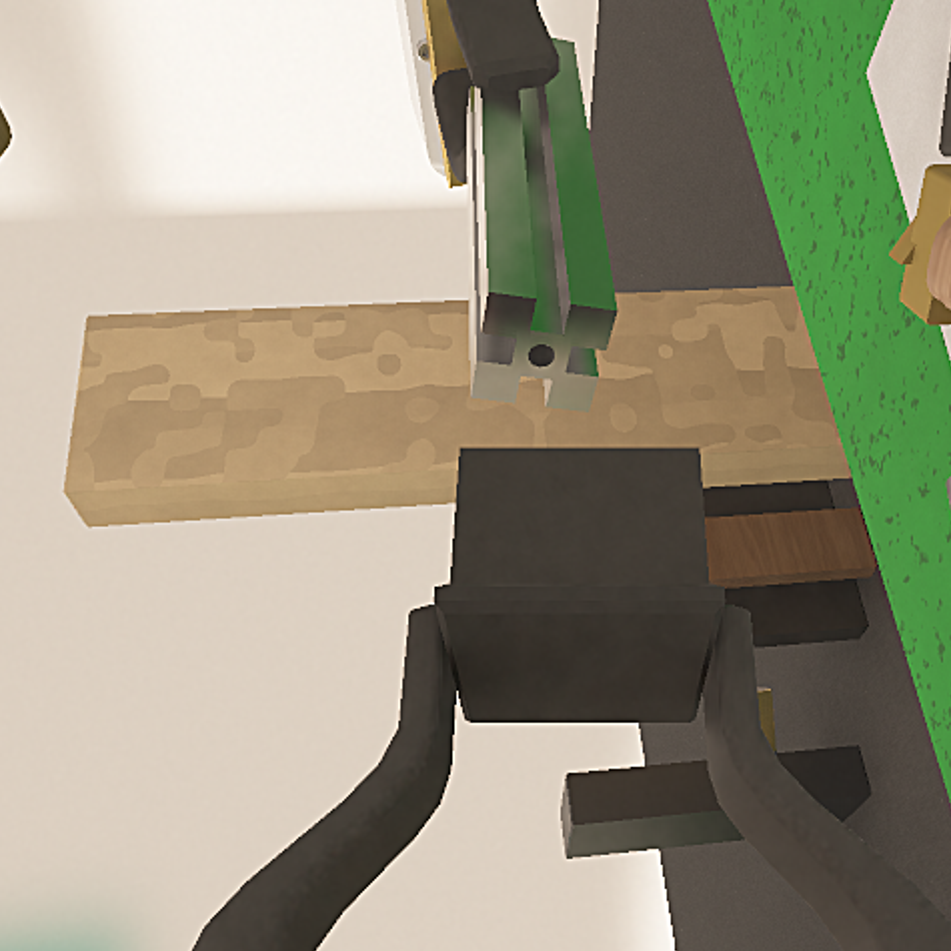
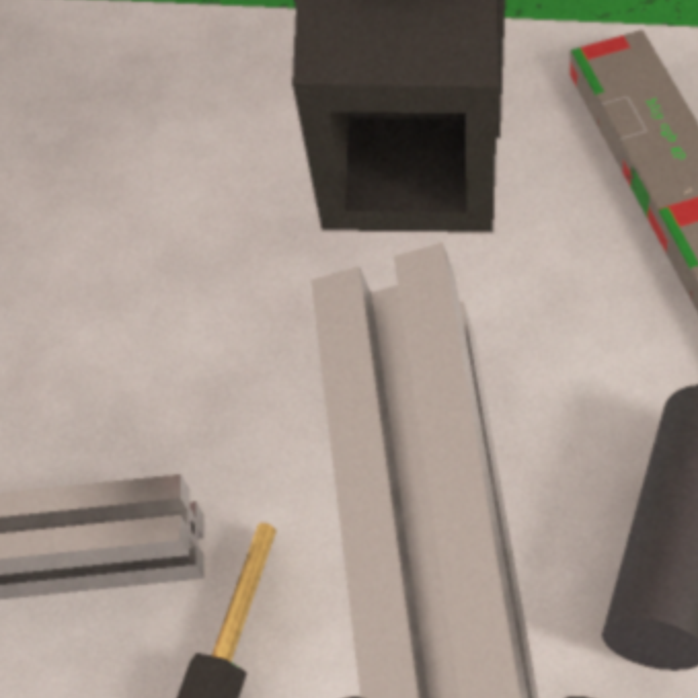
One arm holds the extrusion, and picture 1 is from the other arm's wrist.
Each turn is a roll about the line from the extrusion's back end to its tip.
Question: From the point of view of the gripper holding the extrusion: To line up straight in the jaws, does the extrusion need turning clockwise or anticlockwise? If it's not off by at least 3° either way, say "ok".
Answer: Clockwise
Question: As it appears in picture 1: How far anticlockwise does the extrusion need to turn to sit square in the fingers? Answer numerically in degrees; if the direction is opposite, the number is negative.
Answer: 13
